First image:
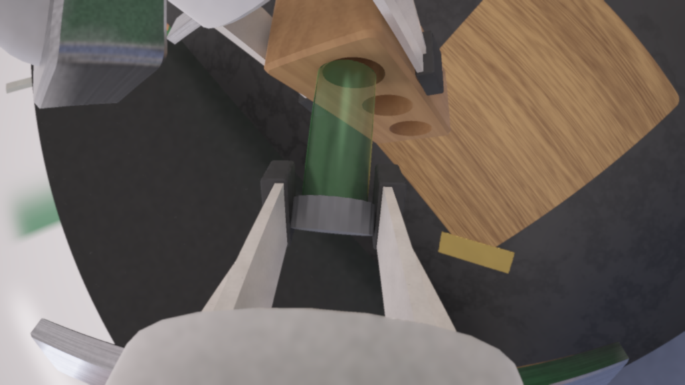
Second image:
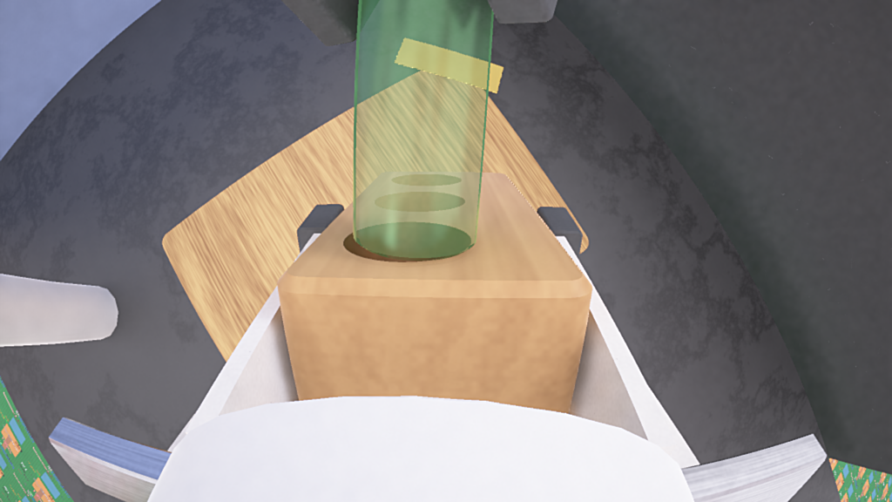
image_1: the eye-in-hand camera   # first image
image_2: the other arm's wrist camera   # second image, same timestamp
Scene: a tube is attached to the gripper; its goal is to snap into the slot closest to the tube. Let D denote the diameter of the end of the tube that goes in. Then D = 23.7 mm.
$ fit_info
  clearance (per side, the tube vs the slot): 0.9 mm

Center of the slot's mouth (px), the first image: (353, 73)
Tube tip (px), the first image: (347, 73)
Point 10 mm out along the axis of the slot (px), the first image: (353, 95)
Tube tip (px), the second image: (415, 239)
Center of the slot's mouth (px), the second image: (407, 239)
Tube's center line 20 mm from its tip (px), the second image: (419, 135)
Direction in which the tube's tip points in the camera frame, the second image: [-0.06, 0.93, 0.36]
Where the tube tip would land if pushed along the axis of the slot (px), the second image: (415, 243)
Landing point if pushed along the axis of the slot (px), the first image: (347, 72)
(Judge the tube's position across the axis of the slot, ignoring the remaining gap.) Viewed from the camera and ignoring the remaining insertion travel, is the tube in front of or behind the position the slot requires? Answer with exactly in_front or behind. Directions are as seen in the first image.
in_front
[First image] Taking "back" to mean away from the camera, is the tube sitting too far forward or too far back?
too far forward
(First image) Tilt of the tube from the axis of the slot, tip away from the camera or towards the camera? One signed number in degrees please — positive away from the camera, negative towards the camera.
0
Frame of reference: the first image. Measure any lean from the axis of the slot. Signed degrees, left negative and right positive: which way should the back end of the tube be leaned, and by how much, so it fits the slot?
+3°
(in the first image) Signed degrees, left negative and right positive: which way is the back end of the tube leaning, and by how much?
-3°
